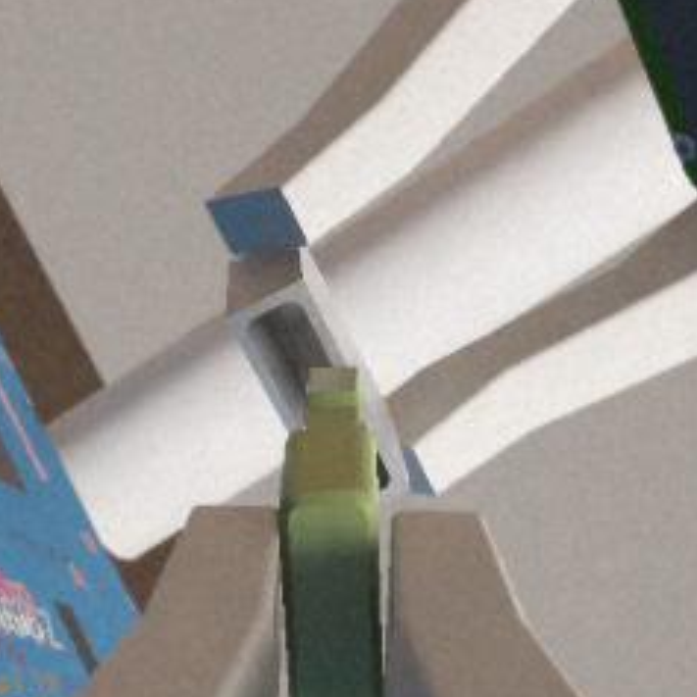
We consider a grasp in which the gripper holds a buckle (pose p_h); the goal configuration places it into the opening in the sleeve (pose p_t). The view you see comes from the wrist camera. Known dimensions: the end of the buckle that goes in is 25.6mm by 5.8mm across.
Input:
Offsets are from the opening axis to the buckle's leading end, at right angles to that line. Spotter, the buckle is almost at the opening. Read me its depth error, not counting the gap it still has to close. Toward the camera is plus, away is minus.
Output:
-3.1 mm
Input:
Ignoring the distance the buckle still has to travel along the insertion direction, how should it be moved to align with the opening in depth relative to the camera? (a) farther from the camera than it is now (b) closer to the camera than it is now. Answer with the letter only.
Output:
b
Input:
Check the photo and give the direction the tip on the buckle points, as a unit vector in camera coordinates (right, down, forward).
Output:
[0.06, -0.45, 0.89]
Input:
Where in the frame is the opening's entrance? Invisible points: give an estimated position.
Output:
[320, 405]
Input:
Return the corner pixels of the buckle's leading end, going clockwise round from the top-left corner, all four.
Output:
[307, 367], [359, 365], [365, 548], [317, 549]
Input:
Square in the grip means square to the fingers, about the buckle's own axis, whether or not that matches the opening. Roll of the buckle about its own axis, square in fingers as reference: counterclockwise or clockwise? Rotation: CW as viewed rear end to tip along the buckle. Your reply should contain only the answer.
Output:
counterclockwise
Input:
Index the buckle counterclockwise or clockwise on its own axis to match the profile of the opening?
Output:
counterclockwise
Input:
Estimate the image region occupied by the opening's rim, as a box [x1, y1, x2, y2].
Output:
[242, 296, 394, 508]
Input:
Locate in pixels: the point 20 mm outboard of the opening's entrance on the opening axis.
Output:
[328, 467]
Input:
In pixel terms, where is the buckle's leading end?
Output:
[337, 460]
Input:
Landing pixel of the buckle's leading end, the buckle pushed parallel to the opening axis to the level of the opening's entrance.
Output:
[332, 428]
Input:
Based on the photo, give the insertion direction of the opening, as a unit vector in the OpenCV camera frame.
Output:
[-0.01, -0.42, 0.91]
